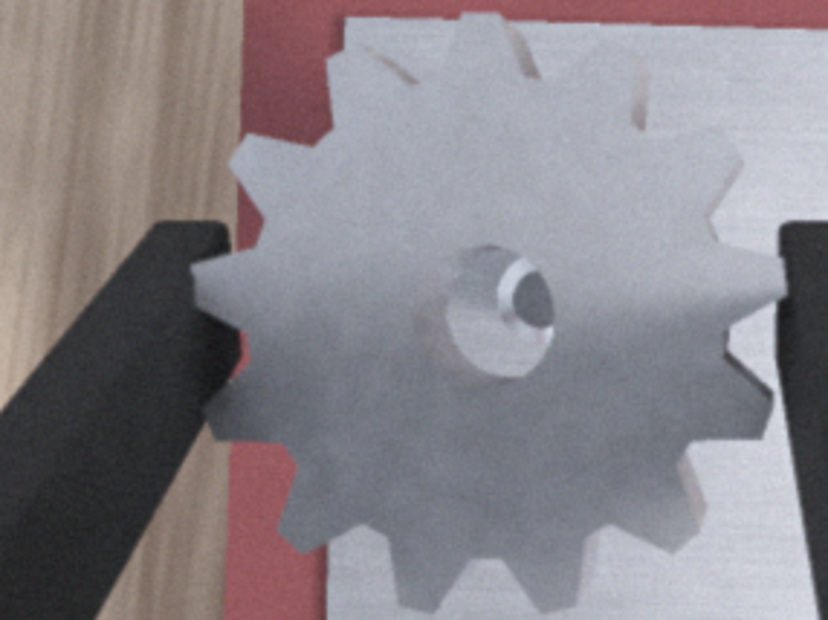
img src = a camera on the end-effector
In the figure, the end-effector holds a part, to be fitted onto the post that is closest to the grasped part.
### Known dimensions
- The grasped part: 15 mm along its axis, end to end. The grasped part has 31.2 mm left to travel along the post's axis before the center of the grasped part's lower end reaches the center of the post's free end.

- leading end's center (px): (511, 311)
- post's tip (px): (541, 298)
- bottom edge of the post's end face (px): (541, 328)
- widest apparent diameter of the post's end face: 59 px
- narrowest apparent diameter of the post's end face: 58 px
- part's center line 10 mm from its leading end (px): (493, 314)
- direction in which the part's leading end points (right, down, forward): [0.08, 0.00, 1.00]
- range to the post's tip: 18.7 cm
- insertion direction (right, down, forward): [0.03, 0.00, 1.00]
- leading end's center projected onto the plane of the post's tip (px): (541, 305)
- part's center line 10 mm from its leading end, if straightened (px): (498, 314)

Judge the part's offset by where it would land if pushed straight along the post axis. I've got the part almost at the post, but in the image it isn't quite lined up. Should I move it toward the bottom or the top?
top

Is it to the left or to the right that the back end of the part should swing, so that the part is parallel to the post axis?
right

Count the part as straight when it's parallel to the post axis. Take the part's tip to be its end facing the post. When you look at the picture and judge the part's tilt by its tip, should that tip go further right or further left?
The tip should go further left.
